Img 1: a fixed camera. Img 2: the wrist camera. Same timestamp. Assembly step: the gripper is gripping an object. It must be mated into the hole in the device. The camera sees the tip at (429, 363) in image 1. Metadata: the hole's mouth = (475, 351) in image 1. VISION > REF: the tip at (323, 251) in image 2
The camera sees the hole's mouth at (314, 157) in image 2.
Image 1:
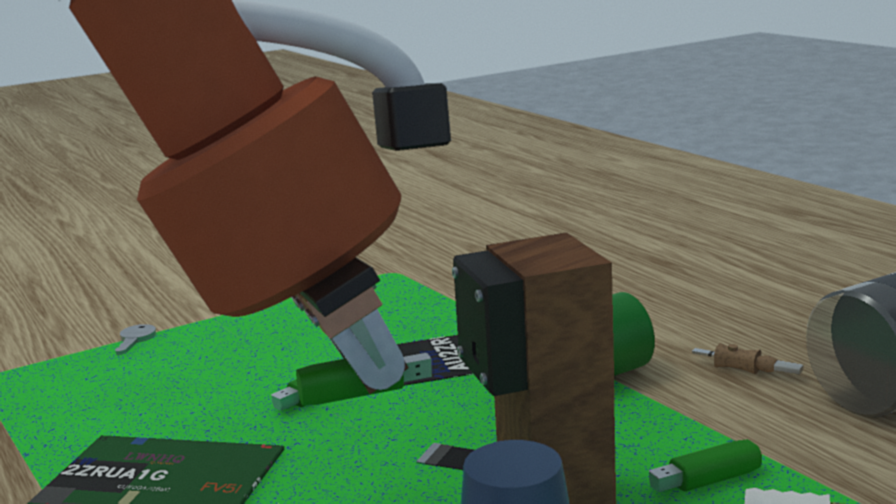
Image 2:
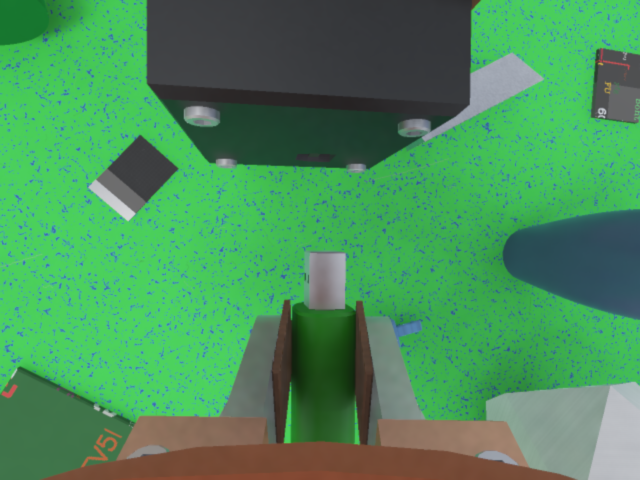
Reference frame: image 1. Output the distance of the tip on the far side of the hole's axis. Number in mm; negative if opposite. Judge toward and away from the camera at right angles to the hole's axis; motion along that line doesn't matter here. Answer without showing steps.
-2

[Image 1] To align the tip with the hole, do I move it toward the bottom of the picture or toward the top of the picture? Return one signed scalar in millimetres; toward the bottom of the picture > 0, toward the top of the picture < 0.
-1

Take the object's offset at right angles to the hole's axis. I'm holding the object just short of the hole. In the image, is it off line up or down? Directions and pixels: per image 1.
down

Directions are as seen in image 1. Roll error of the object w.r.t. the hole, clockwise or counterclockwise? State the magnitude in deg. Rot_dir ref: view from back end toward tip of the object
clockwise, 4.9 deg

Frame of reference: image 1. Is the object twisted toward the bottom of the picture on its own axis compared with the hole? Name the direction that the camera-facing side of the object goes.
yes
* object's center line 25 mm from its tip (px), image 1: (367, 374)
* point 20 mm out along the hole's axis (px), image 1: (427, 360)
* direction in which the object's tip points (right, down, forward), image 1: [0.95, -0.15, 0.27]
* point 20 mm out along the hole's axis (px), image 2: (313, 252)
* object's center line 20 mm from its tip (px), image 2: (322, 343)
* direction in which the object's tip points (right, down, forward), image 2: [0.01, -1.00, -0.02]
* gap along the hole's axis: 20 mm
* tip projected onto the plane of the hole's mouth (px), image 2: (324, 158)
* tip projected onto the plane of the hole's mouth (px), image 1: (477, 354)

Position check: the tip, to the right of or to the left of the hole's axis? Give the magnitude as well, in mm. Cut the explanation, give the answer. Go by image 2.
right, 2 mm

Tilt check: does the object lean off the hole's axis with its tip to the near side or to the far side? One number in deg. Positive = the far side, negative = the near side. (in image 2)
-0.2

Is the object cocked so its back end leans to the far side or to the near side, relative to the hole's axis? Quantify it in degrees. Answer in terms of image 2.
far side, 0.2 deg
